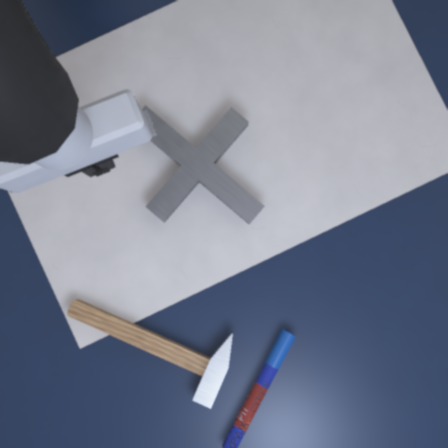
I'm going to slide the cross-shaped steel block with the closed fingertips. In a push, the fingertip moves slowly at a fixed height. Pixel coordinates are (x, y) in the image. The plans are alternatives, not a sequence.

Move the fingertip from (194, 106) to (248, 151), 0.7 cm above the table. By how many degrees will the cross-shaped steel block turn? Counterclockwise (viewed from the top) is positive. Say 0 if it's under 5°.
-34

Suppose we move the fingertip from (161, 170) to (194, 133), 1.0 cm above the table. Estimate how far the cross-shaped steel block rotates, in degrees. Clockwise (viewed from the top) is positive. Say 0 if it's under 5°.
31

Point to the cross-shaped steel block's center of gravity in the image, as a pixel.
(197, 165)
